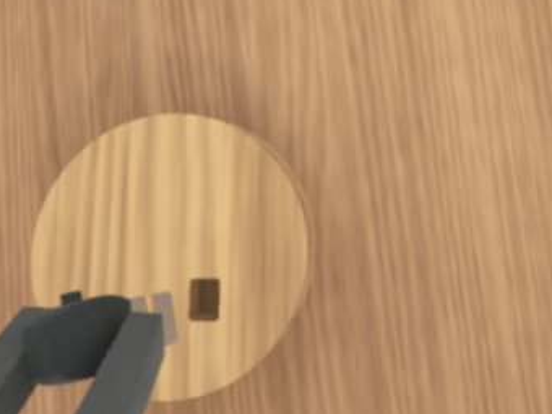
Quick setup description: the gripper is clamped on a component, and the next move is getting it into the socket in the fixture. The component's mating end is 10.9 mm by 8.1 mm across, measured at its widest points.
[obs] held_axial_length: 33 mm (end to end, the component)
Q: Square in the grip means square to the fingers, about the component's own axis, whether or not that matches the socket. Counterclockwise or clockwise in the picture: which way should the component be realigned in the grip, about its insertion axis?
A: clockwise
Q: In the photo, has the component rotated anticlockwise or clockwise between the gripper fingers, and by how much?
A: It has rotated 17° anticlockwise between the fingers.
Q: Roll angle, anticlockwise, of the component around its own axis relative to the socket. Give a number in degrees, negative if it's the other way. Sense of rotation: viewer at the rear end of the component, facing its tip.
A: 14
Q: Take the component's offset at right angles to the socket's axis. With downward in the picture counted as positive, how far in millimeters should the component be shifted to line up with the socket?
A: +3 mm
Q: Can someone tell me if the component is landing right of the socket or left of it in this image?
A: It's landing right of it.
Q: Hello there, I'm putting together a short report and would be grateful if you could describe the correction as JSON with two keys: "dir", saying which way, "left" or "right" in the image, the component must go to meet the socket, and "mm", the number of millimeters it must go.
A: {"dir": "left", "mm": 2}
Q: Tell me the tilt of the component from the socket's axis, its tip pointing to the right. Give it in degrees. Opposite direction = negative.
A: 21
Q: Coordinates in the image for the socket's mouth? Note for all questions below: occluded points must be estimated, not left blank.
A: (204, 299)
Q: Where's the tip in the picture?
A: (160, 319)
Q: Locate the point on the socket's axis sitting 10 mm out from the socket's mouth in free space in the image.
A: (194, 306)
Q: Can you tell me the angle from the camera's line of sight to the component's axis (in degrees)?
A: 39
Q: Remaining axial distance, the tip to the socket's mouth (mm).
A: 45 mm
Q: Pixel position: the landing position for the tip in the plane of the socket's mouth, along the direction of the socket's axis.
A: (211, 286)
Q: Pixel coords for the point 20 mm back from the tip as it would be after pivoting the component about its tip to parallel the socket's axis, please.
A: (126, 340)
